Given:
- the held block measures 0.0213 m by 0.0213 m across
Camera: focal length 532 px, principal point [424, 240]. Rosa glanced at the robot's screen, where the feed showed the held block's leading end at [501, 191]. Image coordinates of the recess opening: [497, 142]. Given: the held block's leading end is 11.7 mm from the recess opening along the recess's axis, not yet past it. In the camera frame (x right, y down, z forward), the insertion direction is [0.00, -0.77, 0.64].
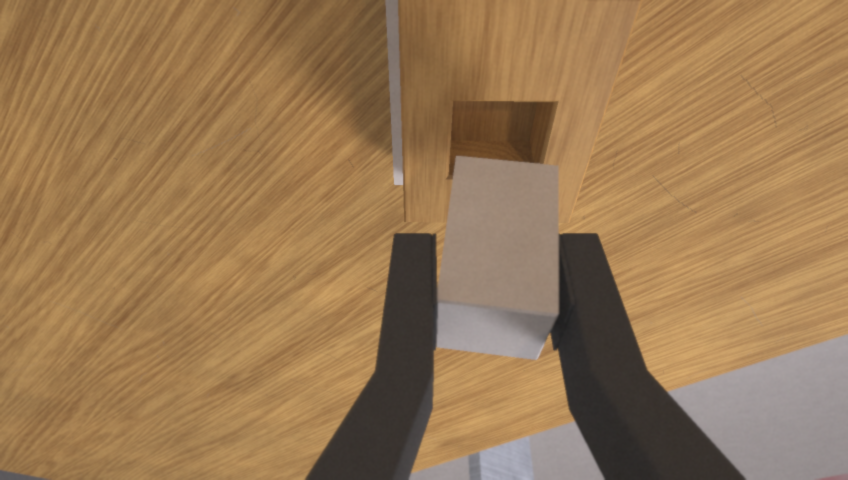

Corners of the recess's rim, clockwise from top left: [453, 102], [554, 103], [536, 177], [448, 177]
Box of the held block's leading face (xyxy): [454, 155, 555, 222]
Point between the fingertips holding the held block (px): [492, 259]
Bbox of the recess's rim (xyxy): [448, 102, 554, 177]
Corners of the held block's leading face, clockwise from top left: [458, 155], [555, 165], [538, 222], [454, 213]
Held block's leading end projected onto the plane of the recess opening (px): [496, 156]
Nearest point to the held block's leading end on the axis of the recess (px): [502, 177]
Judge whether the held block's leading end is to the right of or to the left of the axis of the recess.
Left
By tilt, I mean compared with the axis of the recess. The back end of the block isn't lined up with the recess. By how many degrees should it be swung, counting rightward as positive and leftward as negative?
+9°
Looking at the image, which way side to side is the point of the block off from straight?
Right
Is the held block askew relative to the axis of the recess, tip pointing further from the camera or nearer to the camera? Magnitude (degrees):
5 degrees nearer
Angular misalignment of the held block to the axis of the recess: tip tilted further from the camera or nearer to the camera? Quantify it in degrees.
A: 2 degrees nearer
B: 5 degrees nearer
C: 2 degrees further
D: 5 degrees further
B
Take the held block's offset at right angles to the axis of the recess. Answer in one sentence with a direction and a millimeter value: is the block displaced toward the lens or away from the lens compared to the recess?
It is displaced 4 mm away from the lens.
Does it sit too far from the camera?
Yes.
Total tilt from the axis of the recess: 10 degrees
